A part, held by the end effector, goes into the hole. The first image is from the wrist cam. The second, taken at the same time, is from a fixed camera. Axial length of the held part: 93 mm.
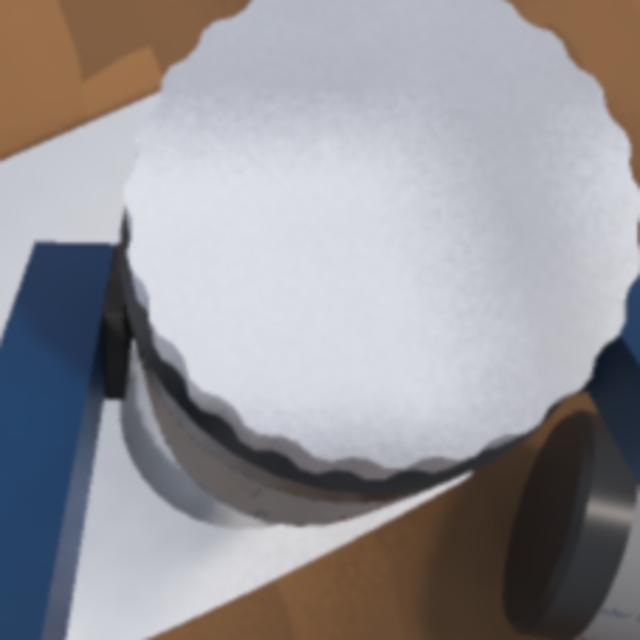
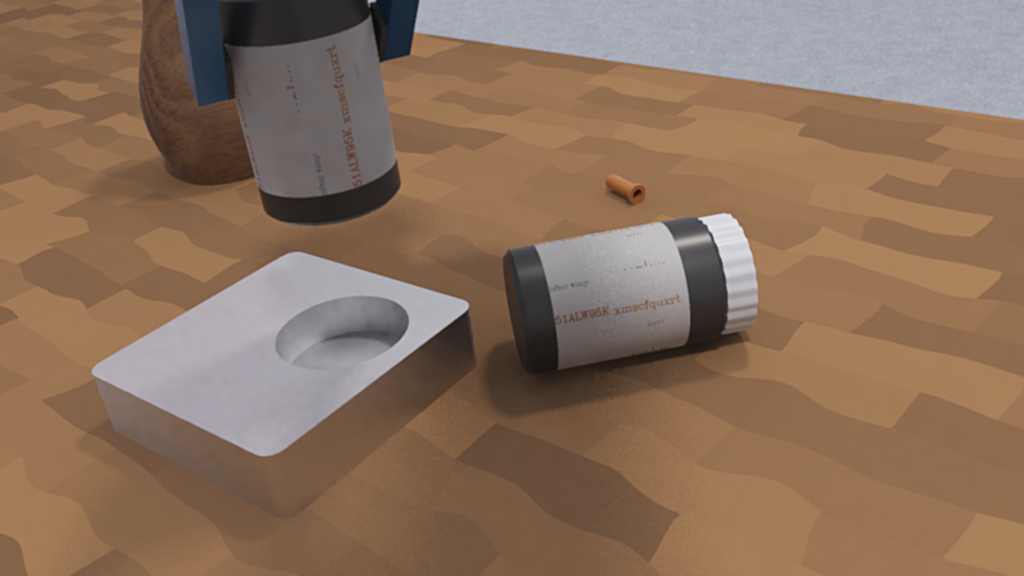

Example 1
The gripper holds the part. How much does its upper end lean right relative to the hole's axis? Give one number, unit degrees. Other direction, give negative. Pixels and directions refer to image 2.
0
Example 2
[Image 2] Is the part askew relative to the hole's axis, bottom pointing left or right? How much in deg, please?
0°
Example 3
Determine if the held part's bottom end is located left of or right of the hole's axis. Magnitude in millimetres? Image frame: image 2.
8.0 mm right
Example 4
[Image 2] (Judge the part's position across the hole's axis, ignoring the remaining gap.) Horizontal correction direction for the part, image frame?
left
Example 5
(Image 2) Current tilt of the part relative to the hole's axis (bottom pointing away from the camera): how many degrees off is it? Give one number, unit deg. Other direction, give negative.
0
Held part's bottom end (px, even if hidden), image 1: (304, 374)
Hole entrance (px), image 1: (245, 404)
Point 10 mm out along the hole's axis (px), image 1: (247, 397)
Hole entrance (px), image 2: (342, 330)
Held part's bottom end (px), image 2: (333, 197)
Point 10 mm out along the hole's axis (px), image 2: (337, 309)
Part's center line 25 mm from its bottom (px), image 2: (319, 134)
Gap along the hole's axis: 57.9 mm
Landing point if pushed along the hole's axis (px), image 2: (362, 327)
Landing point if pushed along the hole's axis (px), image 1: (280, 419)
